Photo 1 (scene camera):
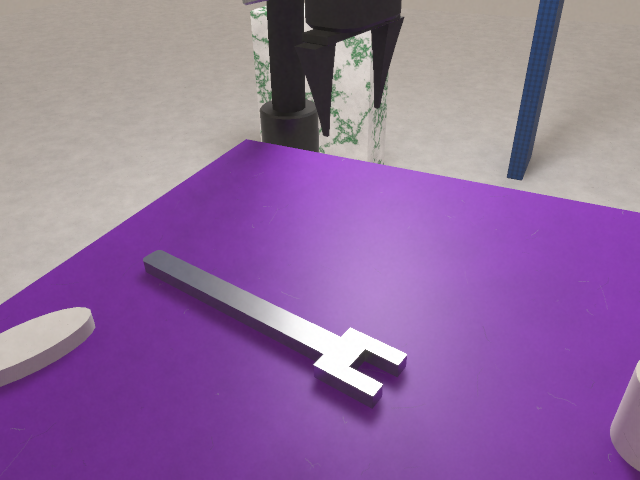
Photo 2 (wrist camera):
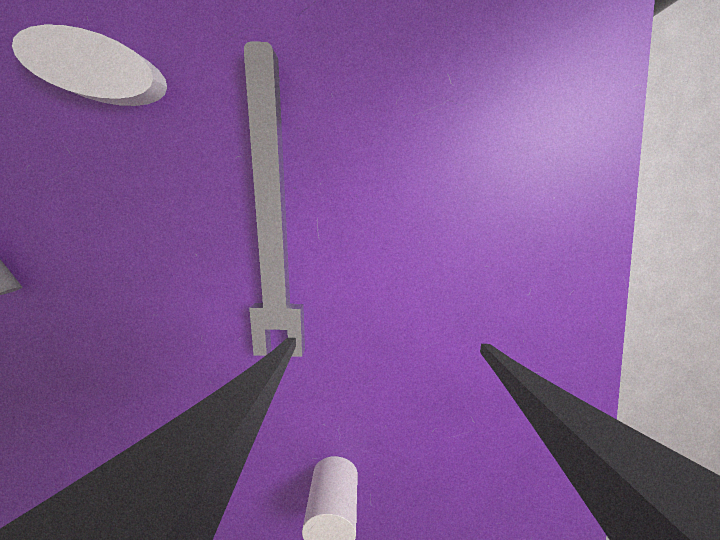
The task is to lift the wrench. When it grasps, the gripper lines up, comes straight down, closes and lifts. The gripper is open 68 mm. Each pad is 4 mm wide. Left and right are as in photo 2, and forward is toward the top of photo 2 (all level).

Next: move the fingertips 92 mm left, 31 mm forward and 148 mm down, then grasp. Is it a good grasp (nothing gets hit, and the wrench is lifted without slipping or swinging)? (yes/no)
yes
